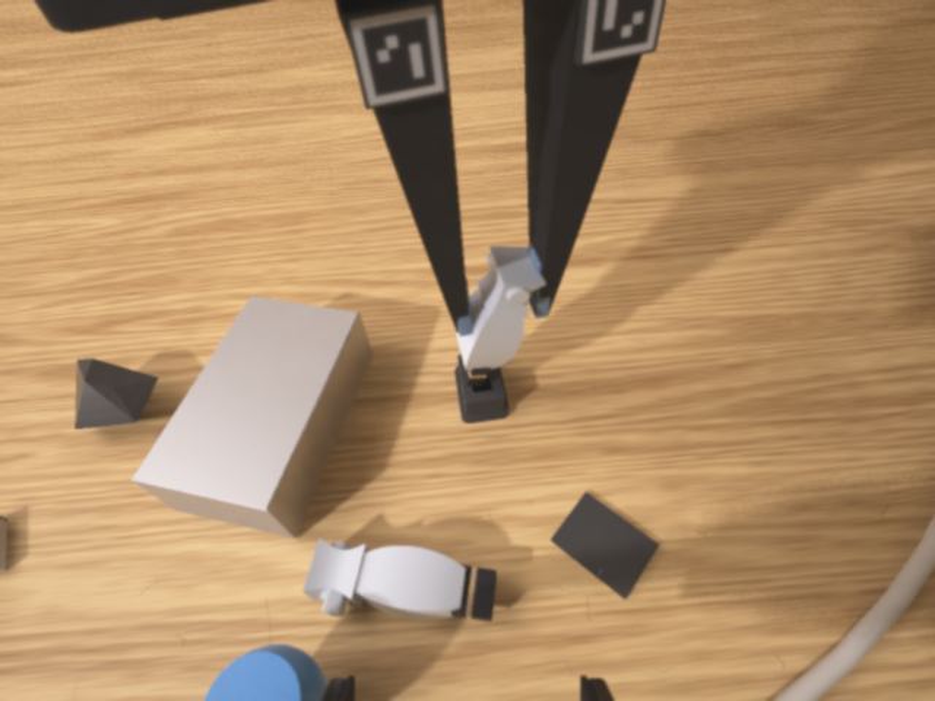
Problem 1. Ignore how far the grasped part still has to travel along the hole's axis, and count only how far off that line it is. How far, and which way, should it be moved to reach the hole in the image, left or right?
4.6 mm right

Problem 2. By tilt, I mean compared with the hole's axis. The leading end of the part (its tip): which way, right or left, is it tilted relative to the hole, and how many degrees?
Left, 17°

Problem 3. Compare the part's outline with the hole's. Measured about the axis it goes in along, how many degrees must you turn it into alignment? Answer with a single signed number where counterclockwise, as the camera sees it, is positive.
-6 degrees

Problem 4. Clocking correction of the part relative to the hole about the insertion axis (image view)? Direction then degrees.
CW 6 deg
